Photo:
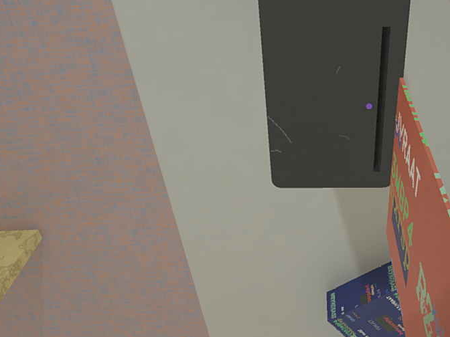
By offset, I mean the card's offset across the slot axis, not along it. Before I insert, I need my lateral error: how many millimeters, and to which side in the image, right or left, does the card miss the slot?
0.6 mm, left

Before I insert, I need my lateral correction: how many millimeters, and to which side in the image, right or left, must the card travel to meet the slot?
0.6 mm, right

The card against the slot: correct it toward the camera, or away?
toward the camera
